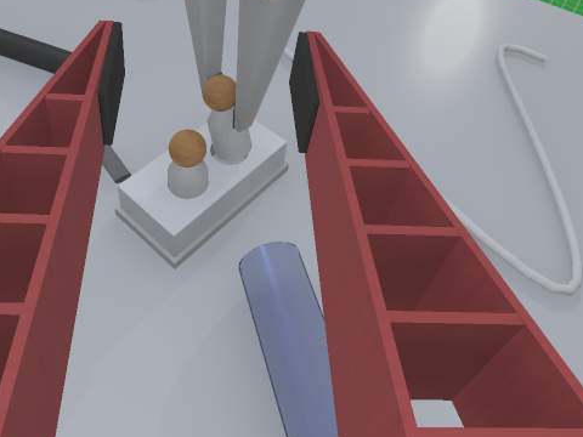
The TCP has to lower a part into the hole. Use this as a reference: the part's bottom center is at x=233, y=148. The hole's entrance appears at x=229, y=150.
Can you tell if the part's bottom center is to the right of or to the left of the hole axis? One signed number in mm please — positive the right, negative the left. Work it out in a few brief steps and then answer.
Bottom at x=233, y=148, hole at x=229, y=150
Gap along the axis ≈ 2.2 mm
Pushed straight in, it lands at x=233, y=151
Its miss has a component of 3.5 px to the right
Scale that way ≈ 2.02 px/mm
Offset = 3.5 / 2.02 = 1.7 mm
Answer: 1.7
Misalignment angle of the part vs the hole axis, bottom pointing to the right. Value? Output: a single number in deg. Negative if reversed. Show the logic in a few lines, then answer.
Bottom at x=233, y=148
30 mm back along its center line: x=222, y=101
If it were straight, that would be at x=236, y=104
The difference has a component of 14.1 px to the left
At about 2.19 px/mm, that's 14.1 / 2.19 = 6.4 mm
Its rear end leans asin(6.4 / 30) = 12° that way, so its bottom points to the right
Answer: 12
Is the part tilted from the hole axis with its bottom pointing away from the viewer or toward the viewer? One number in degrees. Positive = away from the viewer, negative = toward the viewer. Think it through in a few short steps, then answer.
If it were straight, the part would be seen about 42° from end-on
It's seen about 47° from end-on
Its rear end leans 47 - 42 = 5° away from the viewer, so its bottom points toward the viewer
Answer: -5
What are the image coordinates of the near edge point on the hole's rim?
x=228, y=164
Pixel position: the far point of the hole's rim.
x=230, y=135
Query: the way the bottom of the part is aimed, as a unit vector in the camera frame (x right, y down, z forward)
[0.17, 0.77, 0.62]
